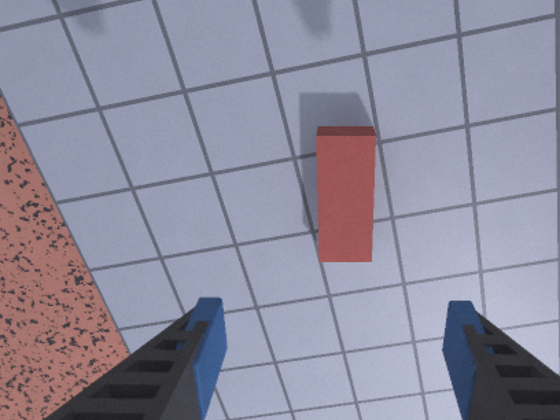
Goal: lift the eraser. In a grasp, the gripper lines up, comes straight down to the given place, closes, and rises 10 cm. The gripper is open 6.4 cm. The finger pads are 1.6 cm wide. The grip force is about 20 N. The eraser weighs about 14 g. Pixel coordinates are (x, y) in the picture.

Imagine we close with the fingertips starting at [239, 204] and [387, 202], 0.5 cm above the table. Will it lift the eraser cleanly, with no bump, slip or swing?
Yes.
